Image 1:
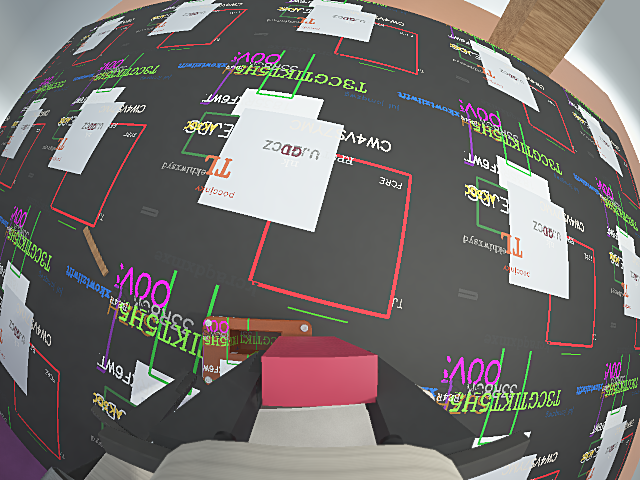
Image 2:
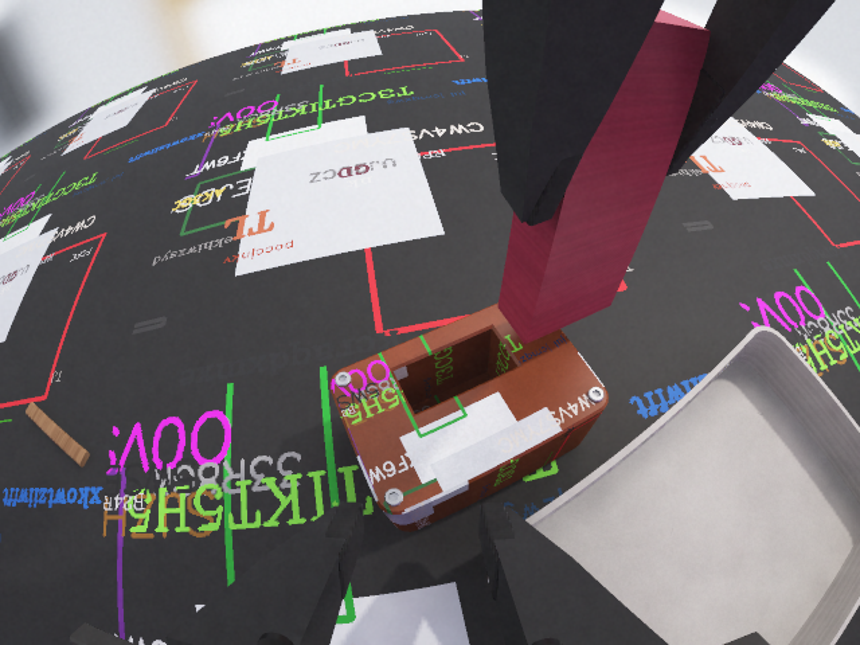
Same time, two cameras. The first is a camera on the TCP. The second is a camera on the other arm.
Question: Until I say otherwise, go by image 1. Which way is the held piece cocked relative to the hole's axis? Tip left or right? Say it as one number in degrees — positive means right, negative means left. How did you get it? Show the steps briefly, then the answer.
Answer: Tip at (306, 348)
50 mm back along its center line: (311, 360)
If it were straight, that would be at (305, 360)
The difference has a component of 5.6 px right
At about 2.05 px/mm, that's 5.6 / 2.05 = 2.7 mm
Its tail end leans asin(2.7 / 50) = 3° that way, so its tip points left
Answer: -3
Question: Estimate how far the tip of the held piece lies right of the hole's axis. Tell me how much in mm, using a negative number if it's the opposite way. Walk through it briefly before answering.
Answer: Tip at (306, 348), hole at (254, 343)
Gap along the axis ≈ 12.4 mm
Pushed straight in, it lands at (306, 346)
Its miss has a component of 52.5 px right
Scale that way ≈ 1.37 px/mm
Offset = 52.5 / 1.37 = 38.3 mm
Answer: +38.3
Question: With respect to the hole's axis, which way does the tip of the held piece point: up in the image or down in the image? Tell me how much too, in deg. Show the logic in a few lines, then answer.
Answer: Tip at (306, 348)
50 mm back along its center line: (311, 360)
If it were straight, that would be at (305, 360)
The difference has a component of 0.0 px down in the image
At about 1.95 px/mm, that's 0.0 / 1.95 = 0.0 mm
Its tail end leans asin(0.0 / 50) = 0° that way
Answer: 0°
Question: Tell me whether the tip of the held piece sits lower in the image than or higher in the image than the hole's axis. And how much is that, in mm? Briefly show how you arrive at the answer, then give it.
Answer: Tip at (306, 348), hole at (254, 343)
Gap along the axis ≈ 12.4 mm
Pushed straight in, it lands at (306, 346)
Its miss has a component of 1.6 px down in the image
Scale that way ≈ 1.34 px/mm
Offset = 1.6 / 1.34 = 1.2 mm
Answer: Lower, 1.2 mm
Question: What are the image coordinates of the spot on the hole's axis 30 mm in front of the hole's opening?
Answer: (245, 347)
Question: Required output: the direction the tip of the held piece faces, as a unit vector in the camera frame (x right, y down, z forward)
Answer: [-0.09, 0.29, 0.95]
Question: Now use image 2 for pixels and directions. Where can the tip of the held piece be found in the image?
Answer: (556, 306)
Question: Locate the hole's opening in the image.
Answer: (455, 367)
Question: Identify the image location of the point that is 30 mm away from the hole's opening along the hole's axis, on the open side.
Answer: (454, 313)
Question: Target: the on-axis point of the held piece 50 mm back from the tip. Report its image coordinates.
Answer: (594, 183)
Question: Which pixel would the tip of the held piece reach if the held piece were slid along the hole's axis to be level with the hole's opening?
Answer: (550, 327)
